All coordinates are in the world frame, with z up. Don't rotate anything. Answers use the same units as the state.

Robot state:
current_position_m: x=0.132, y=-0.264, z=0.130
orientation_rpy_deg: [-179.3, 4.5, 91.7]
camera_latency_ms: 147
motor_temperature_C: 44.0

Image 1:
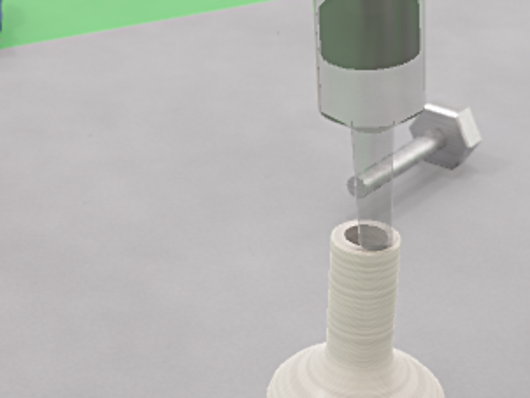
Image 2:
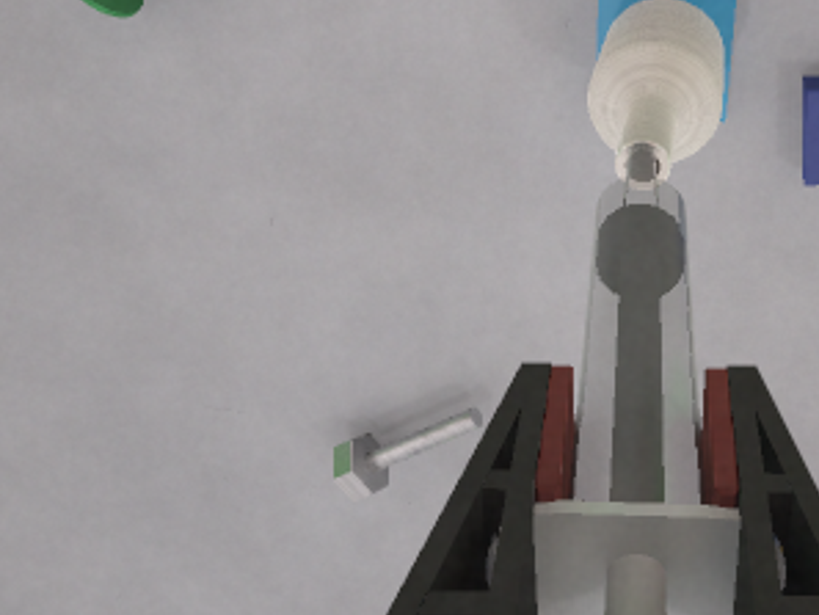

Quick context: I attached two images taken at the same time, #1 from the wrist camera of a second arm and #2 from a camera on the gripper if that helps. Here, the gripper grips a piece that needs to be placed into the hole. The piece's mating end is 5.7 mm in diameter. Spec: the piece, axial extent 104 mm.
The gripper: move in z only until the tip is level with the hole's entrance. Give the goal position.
x=0.132, y=-0.264, z=0.130
